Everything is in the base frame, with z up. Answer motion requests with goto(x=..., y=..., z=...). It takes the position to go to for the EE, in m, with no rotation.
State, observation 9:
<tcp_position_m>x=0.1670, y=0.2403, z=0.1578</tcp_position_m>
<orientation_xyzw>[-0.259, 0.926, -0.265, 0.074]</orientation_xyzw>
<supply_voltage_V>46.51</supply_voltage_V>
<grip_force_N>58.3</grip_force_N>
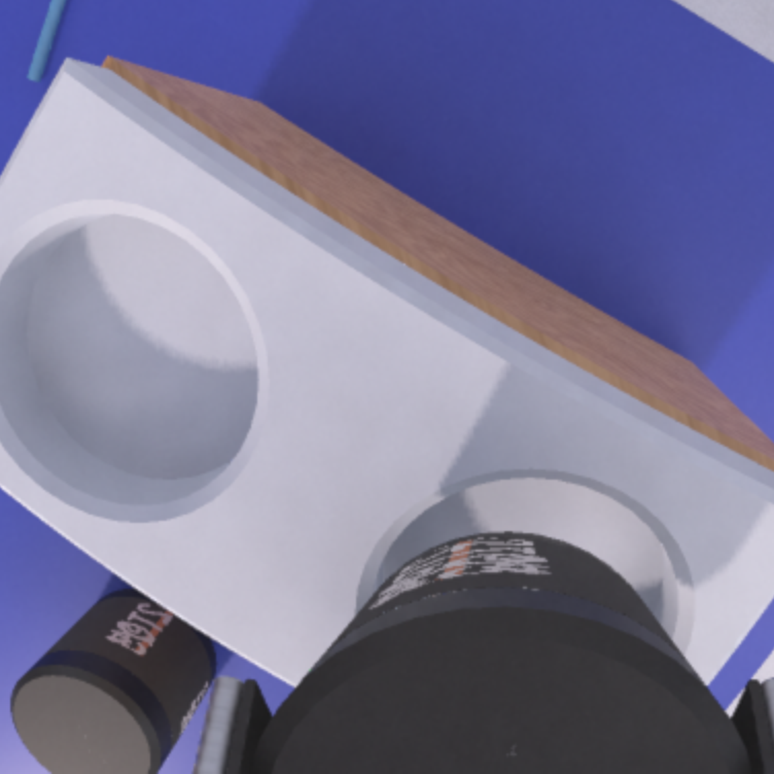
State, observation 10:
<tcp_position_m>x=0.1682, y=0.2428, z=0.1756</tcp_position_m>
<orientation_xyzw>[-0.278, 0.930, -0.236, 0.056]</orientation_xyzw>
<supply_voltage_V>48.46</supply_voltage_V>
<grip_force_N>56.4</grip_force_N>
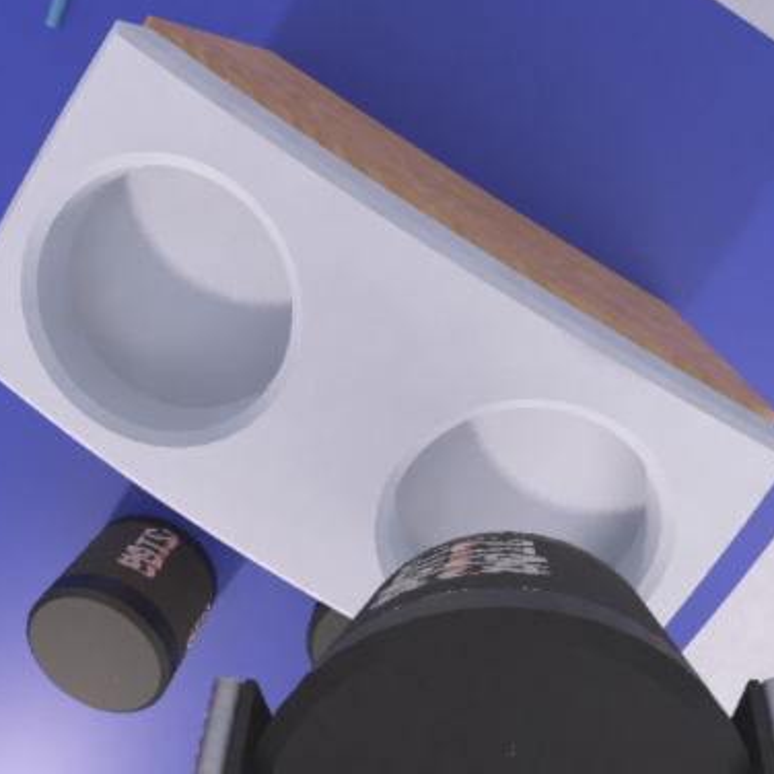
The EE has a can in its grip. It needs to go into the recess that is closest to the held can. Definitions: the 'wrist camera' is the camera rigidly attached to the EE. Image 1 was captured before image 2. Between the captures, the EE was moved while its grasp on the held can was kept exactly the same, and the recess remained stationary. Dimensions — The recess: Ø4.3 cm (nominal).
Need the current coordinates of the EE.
x=0.1682, y=0.2428, z=0.1756

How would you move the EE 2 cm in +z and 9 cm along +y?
goto(x=0.1682, y=0.3328, z=0.1956)
